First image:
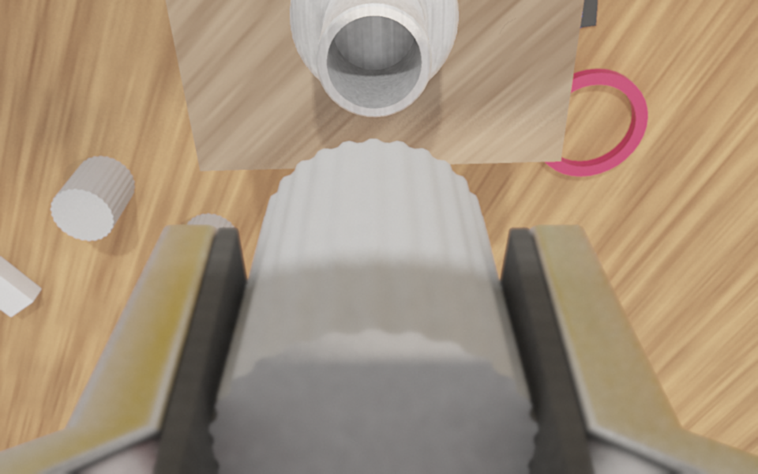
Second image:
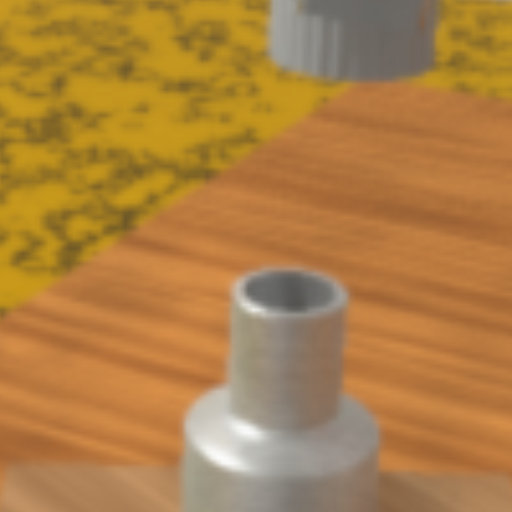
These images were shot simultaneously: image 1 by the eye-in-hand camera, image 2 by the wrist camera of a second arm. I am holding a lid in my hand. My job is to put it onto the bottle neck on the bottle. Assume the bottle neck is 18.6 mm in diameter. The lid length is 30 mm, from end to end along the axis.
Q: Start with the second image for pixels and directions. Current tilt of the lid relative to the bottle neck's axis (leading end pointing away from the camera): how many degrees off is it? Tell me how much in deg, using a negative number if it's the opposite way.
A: 0
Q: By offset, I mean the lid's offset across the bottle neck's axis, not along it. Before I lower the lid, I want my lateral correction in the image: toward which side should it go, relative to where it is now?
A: The left.
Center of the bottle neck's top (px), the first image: [374, 63]
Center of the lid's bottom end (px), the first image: [373, 239]
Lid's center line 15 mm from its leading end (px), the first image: [373, 326]
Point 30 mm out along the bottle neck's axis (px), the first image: [374, 146]
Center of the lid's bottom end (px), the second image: [350, 58]
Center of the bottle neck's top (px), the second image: [290, 290]
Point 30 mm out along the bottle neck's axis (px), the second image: [299, 112]
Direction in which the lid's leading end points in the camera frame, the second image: [-0.05, 0.97, 0.23]
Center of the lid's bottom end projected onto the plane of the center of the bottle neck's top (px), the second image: [336, 293]
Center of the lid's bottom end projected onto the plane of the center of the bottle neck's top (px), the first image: [373, 107]
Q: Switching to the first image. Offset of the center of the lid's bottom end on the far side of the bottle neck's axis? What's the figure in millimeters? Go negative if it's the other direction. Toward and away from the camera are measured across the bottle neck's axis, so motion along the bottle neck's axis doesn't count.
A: 7
